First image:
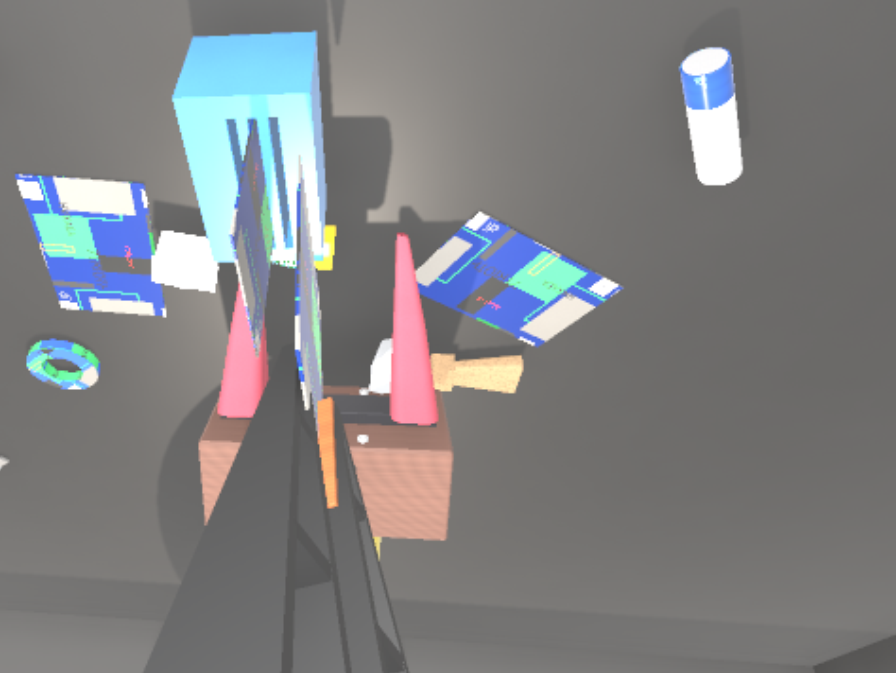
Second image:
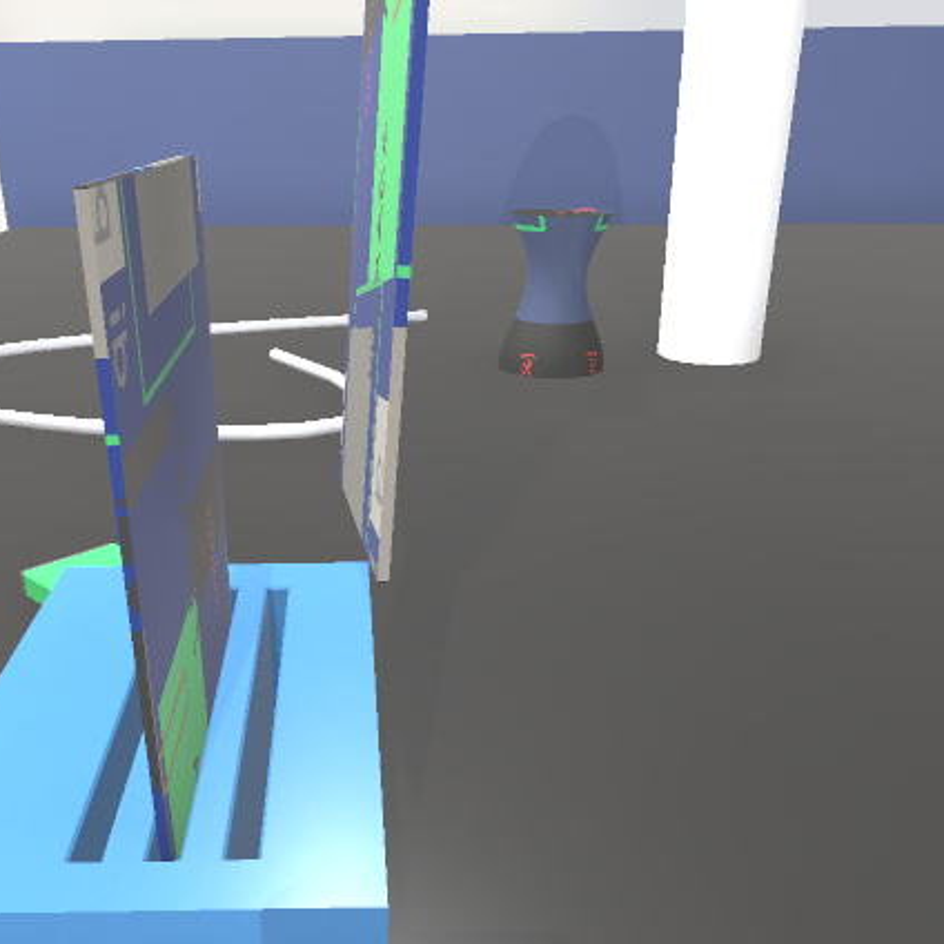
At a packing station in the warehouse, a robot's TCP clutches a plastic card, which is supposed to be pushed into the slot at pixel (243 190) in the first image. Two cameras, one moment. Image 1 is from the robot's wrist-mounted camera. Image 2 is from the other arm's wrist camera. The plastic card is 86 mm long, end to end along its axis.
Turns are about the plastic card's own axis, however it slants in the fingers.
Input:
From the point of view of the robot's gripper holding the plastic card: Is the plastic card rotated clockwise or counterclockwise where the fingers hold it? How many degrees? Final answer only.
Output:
17° clockwise

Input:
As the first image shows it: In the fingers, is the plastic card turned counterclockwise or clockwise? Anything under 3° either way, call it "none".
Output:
clockwise
